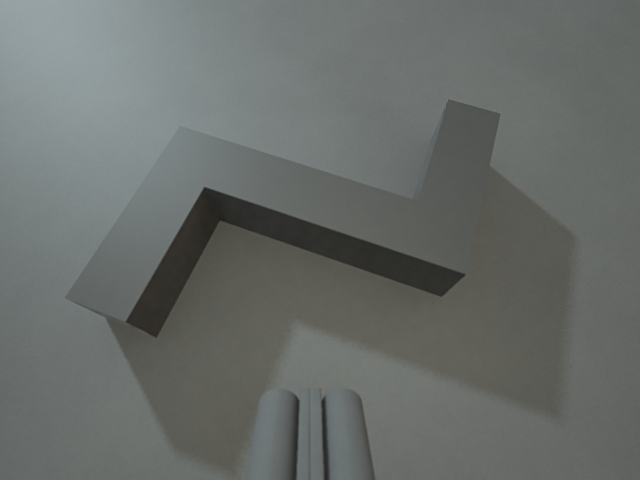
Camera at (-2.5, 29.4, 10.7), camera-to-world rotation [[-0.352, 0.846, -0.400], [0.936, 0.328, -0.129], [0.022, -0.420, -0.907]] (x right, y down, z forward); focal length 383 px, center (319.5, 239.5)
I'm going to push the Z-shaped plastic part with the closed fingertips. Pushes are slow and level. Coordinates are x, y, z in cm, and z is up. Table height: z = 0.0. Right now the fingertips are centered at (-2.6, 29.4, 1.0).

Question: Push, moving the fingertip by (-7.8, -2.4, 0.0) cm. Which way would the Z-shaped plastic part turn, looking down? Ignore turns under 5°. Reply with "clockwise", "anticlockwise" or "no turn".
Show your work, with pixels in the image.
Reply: The push goes from (310, 412) to (330, 132).
In the image, it goes mostly up.
The center of mass is at (311, 211).
The push's line passes right of the center of mass.
Pushing up, right of the center of mass, turns it counterclockwise.
Answer: anticlockwise

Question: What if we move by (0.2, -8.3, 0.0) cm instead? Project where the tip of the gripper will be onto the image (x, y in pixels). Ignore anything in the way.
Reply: (3, 294)
